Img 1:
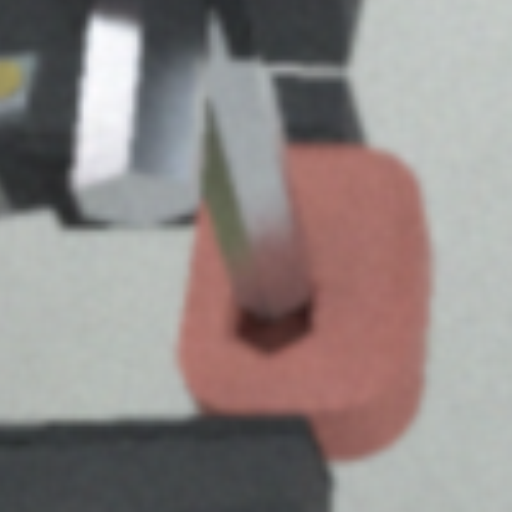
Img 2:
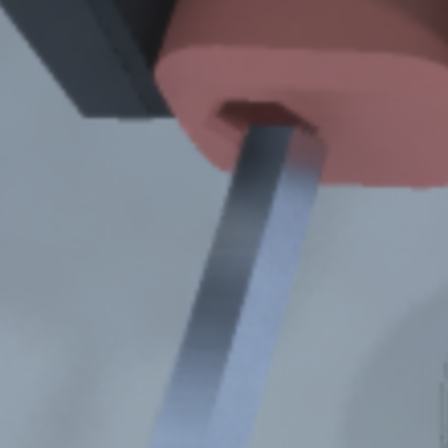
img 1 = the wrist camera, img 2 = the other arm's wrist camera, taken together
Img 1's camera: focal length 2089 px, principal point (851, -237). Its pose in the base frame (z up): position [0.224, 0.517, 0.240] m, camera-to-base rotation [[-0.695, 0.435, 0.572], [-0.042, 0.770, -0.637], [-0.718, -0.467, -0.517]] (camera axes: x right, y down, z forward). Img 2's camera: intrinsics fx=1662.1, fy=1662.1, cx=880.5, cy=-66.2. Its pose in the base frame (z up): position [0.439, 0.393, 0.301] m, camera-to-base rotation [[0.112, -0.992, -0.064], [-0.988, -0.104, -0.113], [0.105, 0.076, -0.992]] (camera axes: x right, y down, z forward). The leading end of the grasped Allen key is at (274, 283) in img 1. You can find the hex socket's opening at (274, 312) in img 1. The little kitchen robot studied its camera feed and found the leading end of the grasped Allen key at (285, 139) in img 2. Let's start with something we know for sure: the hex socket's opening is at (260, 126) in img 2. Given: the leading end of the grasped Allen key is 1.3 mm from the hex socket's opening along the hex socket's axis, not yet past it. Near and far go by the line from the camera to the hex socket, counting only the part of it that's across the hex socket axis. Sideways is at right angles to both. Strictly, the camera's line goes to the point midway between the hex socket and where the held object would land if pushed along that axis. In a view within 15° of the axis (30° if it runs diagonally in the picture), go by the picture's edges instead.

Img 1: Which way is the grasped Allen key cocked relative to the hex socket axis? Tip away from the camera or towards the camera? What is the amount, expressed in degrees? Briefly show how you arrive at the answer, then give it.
Tip at (274, 283)
50 mm back along its center line: (207, 31)
If it were straight, that would be at (184, 10)
The difference has a component of 26.6 px towards the camera
At about 10.19 px/mm, that's 26.6 / 10.19 = 2.6 mm
Its back end leans asin(2.6 / 50) = 3° that way, so its tip points away from the camera
=> away, 3 degrees
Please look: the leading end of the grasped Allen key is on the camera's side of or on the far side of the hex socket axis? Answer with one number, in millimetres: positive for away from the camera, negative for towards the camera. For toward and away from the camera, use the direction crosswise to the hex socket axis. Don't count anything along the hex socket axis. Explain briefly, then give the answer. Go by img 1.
Img 1: tip at (274, 283), hex socket at (274, 312)
Img 2: tip at (285, 139), hex socket at (260, 126)
Let g be the gap along the axis, d the offset away from img 1's camera, and s the offset to the right in img 1
s ≈ 0.9 mm
In img 1 it looks 2.7 mm out along the axis: 0.45 g + 0.89 d = 2.7
In img 2 it looks 0.7 mm out along the axis: 0.89 g - 0.31 d + 0.33 s = 0.7
Solving: g = 1.3 mm, d = 2.4 mm
=> 2.4
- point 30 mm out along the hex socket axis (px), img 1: (224, 165)
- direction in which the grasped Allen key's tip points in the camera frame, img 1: [-0.11, 0.60, 0.79]
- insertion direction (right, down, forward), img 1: [-0.07, 0.63, 0.77]
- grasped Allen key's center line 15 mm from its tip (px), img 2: (239, 298)
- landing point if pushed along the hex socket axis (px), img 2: (288, 127)
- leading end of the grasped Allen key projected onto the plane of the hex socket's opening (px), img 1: (276, 288)
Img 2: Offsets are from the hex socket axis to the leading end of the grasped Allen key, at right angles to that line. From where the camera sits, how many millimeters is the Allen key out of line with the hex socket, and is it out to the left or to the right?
2.4 mm, to the right
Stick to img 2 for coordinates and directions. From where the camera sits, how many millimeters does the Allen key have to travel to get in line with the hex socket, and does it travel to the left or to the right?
2.4 mm, to the left
